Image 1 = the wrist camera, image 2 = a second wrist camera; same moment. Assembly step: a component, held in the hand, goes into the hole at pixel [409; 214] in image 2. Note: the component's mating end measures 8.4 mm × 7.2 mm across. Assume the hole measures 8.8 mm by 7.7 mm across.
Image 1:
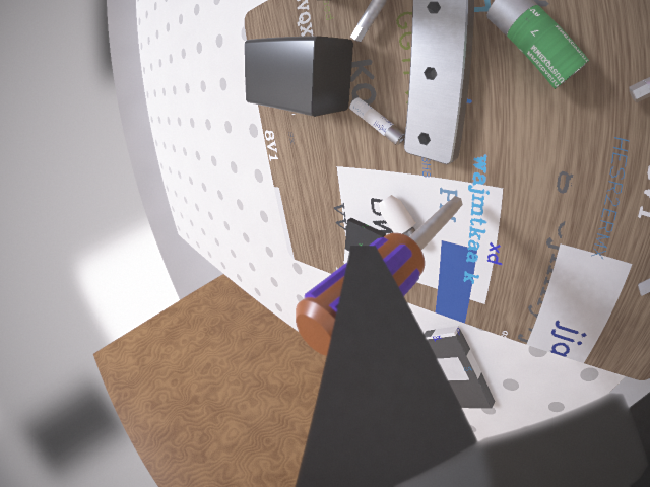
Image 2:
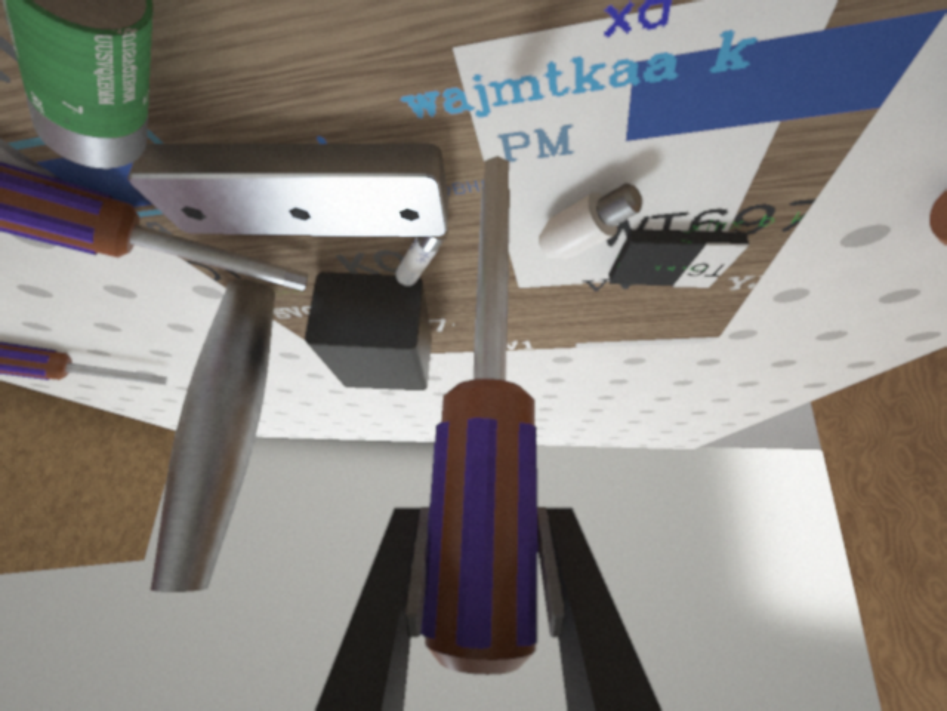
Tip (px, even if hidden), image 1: (457, 201)
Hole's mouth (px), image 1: (424, 138)
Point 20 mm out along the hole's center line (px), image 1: (409, 144)
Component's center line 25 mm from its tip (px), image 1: (442, 216)
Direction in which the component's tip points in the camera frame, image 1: [0.66, -0.43, 0.61]
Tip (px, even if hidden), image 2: (496, 164)
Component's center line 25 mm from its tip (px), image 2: (494, 235)
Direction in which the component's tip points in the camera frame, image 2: [0.04, -0.93, 0.36]
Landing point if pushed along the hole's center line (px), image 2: (497, 155)
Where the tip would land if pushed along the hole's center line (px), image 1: (458, 200)

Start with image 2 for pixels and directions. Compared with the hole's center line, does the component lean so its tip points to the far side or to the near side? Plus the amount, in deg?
Near side, 0.1°

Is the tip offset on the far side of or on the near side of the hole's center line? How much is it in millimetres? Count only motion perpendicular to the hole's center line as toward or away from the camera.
Near side, 33.2 mm

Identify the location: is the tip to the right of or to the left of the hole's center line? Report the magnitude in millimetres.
Right, 27.2 mm

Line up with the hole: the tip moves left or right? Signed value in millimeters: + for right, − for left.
-27.2
